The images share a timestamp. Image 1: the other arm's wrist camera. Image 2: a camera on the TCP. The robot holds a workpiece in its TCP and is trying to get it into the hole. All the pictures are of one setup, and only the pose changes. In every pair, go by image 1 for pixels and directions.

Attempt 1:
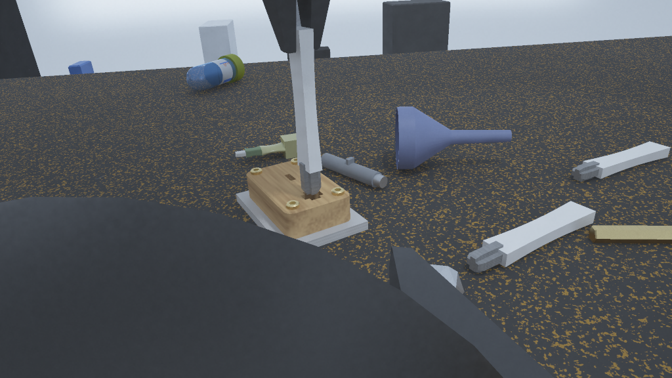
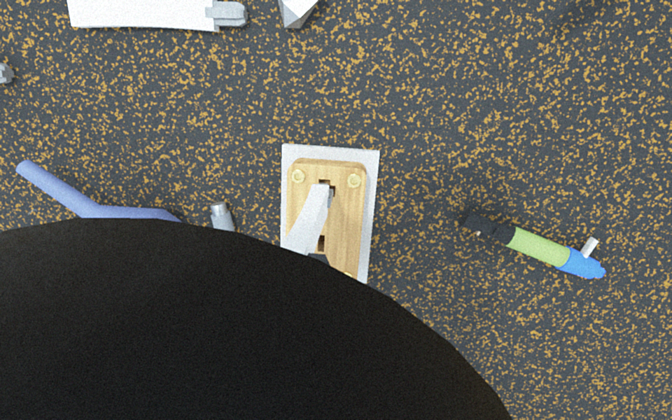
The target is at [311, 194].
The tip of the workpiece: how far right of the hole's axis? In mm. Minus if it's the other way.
0.0

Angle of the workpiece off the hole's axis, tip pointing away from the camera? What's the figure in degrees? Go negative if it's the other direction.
0

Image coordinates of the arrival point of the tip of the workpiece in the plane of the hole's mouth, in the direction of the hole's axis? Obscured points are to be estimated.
[311, 194]

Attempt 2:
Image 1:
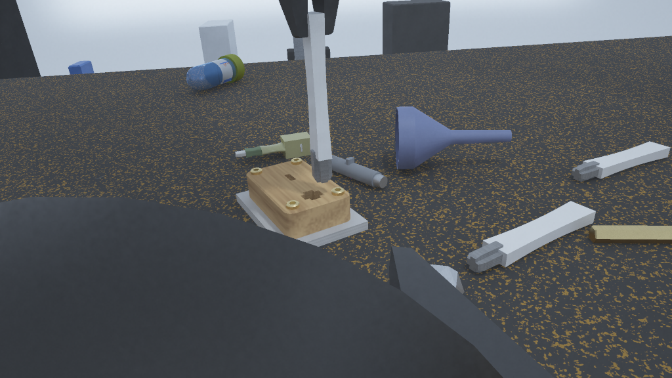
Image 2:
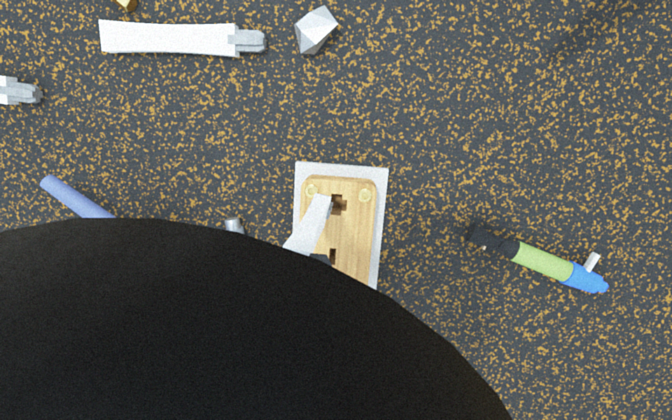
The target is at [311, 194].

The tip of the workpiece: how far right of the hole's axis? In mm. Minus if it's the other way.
5.9

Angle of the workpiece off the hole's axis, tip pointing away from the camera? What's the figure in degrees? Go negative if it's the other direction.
0

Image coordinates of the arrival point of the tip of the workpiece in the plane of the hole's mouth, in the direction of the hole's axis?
[323, 193]

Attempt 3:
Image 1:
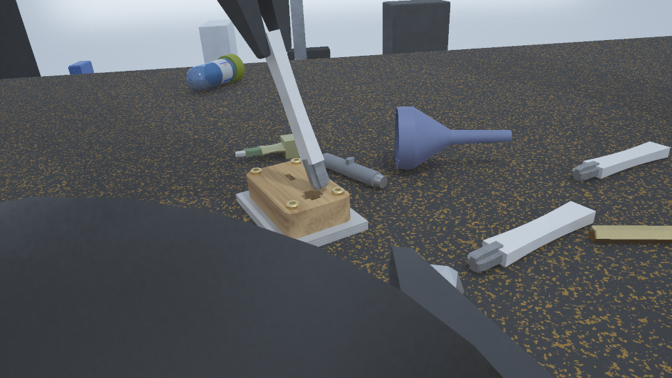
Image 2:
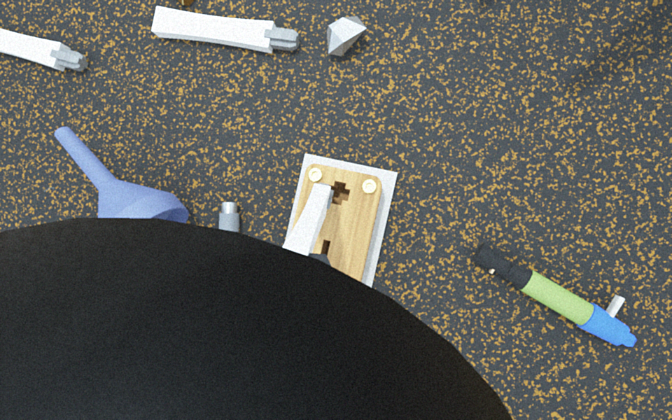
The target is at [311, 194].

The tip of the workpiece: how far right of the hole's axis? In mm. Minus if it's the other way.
5.2

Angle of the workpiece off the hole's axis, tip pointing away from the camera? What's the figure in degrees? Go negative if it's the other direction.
-15

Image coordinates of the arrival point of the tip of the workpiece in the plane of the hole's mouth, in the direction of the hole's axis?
[322, 191]

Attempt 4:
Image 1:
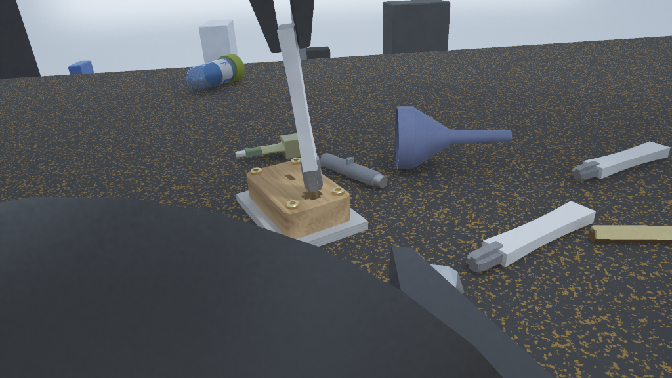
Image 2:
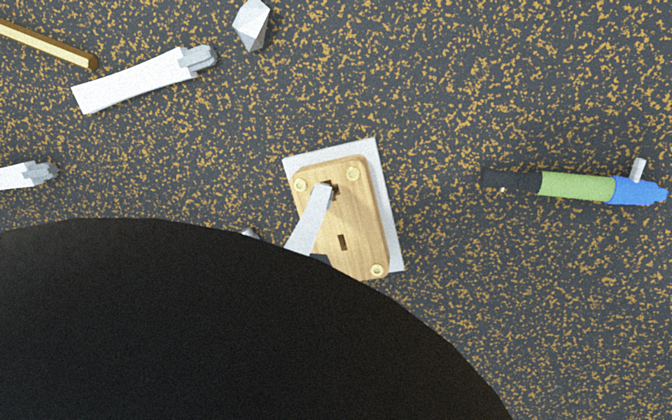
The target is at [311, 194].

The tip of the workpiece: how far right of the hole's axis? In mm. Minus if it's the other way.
1.6

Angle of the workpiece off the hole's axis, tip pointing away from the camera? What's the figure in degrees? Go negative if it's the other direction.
3

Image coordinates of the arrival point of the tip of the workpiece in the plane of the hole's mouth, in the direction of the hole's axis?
[315, 195]

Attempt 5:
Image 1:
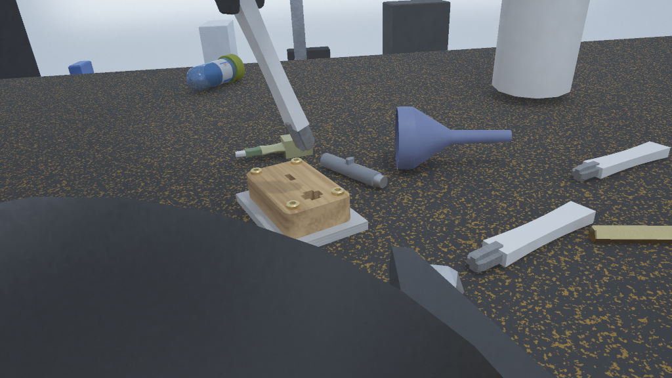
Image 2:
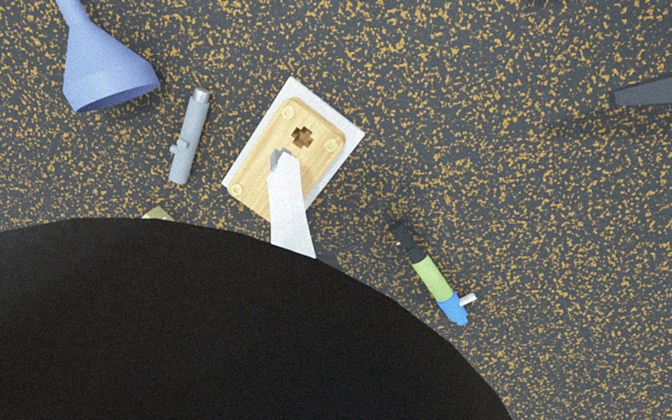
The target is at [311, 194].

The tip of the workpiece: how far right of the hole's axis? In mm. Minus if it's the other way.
-0.5

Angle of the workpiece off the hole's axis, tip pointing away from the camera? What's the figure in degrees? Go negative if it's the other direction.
9

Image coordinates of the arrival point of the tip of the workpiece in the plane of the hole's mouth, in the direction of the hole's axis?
[310, 190]

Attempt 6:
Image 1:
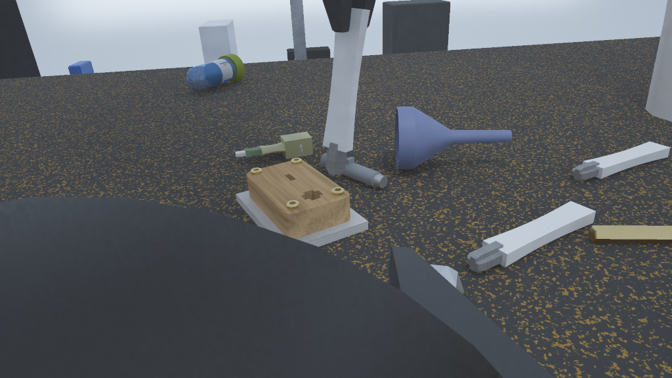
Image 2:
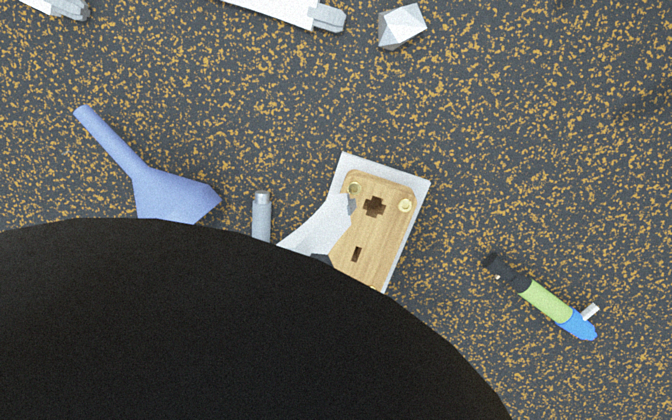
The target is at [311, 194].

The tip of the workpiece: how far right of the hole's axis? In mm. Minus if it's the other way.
12.3

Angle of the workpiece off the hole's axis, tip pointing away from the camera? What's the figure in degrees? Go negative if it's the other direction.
-3

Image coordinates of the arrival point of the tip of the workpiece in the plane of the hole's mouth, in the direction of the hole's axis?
[335, 188]
